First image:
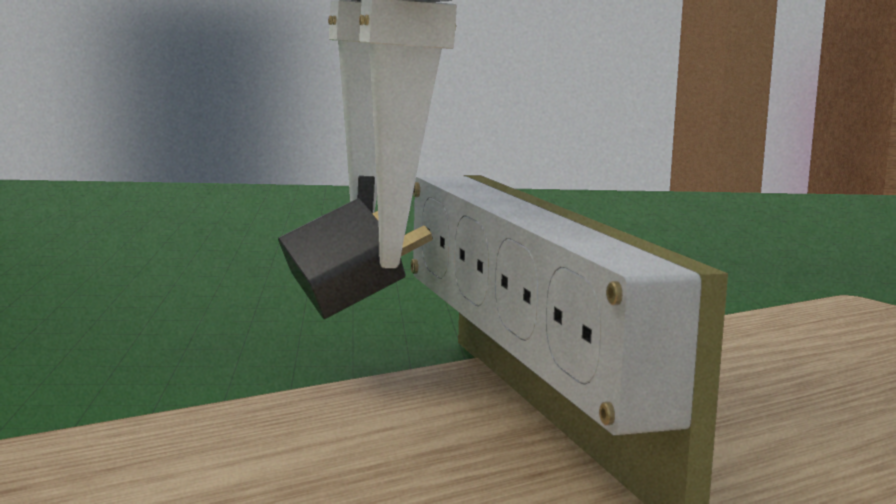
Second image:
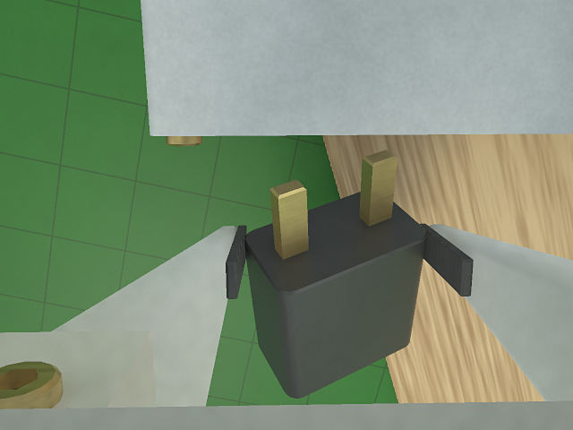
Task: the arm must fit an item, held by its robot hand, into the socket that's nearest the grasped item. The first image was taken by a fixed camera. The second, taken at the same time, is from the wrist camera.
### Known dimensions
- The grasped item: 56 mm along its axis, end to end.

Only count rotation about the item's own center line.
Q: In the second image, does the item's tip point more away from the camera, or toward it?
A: Toward

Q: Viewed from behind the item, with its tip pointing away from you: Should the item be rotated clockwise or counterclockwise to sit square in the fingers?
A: Counterclockwise

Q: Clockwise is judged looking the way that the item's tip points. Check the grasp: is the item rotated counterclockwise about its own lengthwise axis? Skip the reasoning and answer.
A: No
